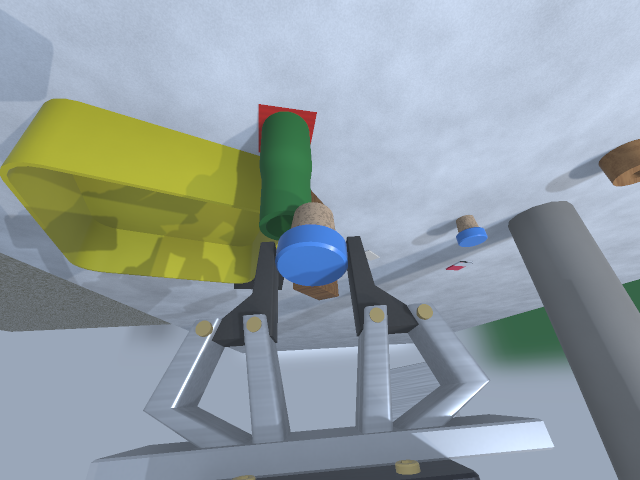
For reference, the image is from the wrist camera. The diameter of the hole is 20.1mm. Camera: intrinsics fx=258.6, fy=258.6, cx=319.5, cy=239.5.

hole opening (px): (286, 227)
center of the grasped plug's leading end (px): (313, 217)
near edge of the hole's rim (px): (285, 215)
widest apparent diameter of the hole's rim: 41 px
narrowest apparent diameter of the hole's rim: 23 px
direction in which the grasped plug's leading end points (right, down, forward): [0.01, -0.74, 0.67]
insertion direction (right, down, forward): [-0.07, -0.85, 0.52]
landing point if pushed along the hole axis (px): (313, 209)
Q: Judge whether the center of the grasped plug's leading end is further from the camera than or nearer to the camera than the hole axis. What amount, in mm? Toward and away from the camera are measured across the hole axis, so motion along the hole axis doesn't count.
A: 14 mm nearer
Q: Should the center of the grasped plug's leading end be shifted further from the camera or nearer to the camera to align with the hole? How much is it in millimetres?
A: 14 mm further
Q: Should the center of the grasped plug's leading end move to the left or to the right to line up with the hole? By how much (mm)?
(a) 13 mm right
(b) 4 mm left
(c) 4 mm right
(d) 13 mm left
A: d
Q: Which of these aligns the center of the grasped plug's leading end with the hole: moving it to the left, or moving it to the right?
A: left
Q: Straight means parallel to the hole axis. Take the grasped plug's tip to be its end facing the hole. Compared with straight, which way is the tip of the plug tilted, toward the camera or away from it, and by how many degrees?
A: Away from the camera, 10°
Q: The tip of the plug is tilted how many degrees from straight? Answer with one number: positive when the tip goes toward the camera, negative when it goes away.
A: -10°
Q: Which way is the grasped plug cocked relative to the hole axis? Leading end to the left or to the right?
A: right
